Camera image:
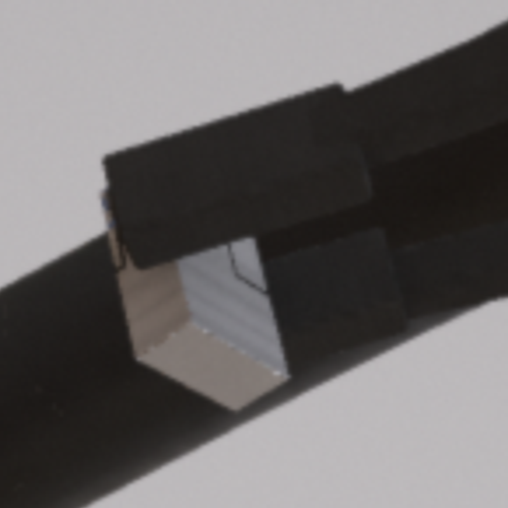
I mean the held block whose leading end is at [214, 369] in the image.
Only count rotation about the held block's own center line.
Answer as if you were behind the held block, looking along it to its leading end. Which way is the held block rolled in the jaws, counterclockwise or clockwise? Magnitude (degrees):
Clockwise, 25°

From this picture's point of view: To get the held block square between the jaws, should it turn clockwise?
Yes

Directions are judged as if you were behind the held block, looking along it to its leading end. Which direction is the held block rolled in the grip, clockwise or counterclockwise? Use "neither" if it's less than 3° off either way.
Clockwise

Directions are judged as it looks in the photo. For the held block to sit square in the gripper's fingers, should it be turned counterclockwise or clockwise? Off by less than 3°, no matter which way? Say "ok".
Clockwise
